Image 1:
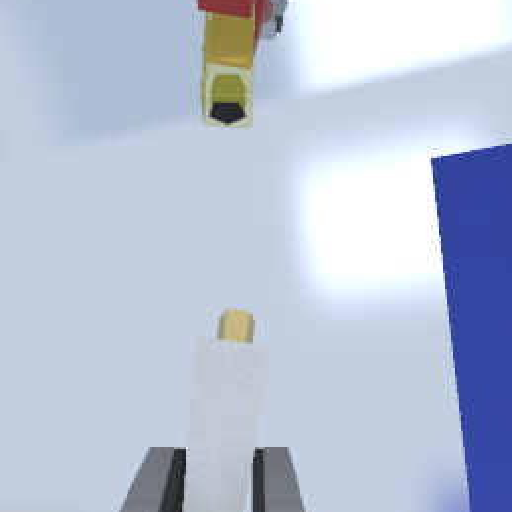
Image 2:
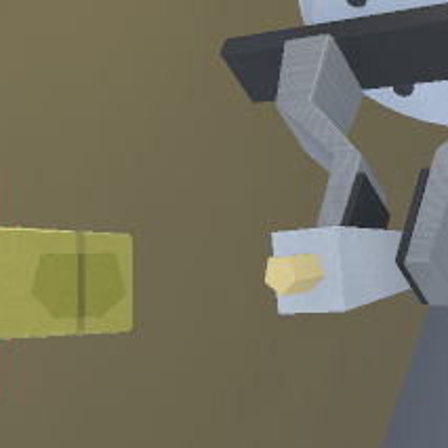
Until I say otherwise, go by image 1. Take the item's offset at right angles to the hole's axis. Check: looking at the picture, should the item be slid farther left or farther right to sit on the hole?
Farther left

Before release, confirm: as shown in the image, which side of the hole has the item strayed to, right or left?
Right

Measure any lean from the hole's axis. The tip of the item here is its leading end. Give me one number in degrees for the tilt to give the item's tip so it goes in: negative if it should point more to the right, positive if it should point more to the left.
+5°

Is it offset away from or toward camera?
Toward

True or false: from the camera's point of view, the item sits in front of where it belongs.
True

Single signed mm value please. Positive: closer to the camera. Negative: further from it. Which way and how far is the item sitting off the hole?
1.6

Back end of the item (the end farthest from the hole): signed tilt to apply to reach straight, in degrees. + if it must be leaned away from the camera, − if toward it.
4°
